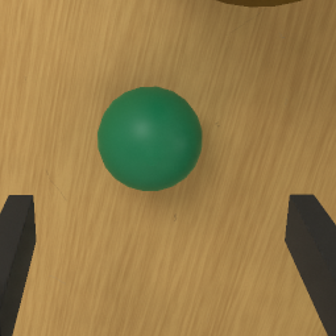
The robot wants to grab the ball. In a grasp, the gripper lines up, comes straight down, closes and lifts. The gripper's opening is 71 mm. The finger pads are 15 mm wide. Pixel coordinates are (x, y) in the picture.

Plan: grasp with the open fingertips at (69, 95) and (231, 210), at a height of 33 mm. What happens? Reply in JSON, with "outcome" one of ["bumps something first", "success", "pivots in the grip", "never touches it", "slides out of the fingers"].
{"outcome": "slides out of the fingers"}
